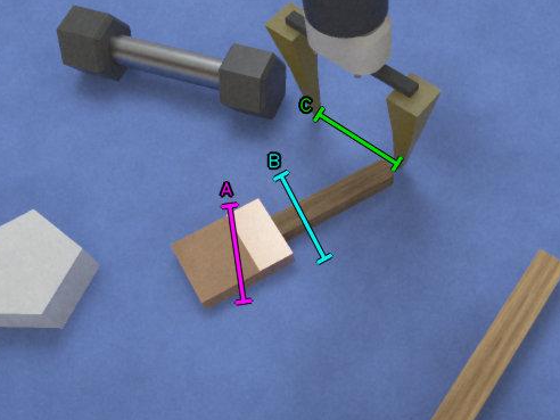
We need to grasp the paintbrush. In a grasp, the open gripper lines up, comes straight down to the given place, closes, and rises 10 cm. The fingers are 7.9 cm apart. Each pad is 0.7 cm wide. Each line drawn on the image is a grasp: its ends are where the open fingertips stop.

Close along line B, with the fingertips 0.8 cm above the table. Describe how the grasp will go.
It's held firmly, and lifts cleanly.
